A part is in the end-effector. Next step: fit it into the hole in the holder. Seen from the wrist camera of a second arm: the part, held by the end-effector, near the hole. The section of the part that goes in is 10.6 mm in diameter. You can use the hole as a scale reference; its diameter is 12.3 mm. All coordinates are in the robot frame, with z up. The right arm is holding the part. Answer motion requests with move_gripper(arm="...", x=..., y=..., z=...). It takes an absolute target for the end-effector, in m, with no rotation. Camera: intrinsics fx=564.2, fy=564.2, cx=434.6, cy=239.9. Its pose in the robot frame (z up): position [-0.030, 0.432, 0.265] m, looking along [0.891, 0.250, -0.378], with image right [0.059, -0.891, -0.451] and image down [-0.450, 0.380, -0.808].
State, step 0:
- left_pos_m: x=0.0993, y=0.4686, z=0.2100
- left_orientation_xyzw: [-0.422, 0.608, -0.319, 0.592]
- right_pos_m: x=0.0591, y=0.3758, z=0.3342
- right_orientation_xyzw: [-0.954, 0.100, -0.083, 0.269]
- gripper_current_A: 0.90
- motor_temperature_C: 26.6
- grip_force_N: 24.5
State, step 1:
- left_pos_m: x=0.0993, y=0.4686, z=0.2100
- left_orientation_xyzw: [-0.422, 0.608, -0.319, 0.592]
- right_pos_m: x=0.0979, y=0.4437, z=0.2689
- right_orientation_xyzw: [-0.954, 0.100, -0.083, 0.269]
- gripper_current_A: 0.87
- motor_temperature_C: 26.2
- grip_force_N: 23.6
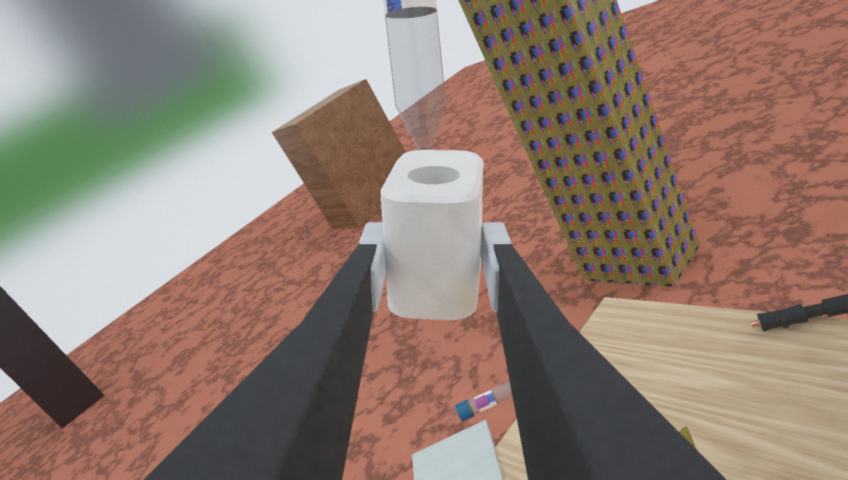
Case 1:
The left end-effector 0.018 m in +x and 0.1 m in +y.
move_gripper(arm="left", x=0.1173, y=0.5686, z=0.2100)
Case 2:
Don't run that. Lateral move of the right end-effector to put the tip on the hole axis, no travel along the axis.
move_gripper(arm="right", x=0.1064, y=0.4427, z=0.2685)
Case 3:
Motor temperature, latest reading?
26.2 C
